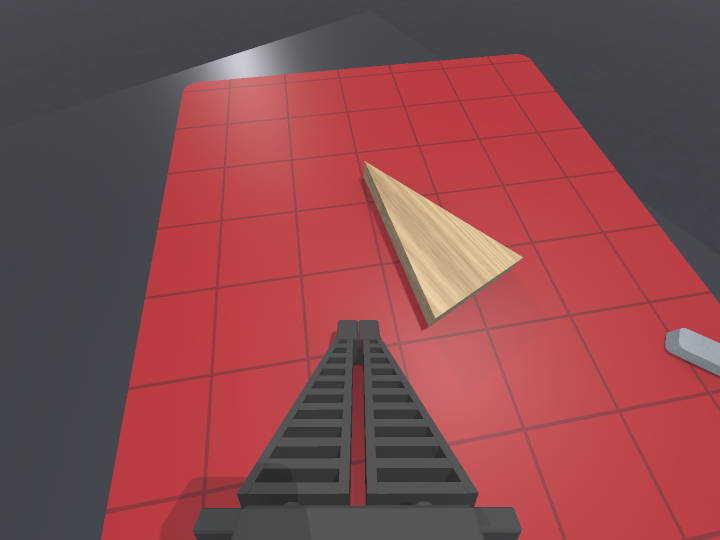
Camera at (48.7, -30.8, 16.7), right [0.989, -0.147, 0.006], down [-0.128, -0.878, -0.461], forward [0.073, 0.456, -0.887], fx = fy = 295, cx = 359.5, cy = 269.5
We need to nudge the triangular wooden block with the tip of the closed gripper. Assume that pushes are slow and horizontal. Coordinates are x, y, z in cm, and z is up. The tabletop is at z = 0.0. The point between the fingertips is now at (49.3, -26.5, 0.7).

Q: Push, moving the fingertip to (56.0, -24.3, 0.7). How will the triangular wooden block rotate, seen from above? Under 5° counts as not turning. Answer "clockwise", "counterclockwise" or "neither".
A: counterclockwise

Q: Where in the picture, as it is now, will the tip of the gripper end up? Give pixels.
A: (462, 280)

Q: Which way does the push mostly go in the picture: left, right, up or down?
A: right

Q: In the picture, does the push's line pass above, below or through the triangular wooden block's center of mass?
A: Below it

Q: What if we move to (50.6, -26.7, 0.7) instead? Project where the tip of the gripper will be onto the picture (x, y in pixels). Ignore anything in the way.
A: (380, 332)
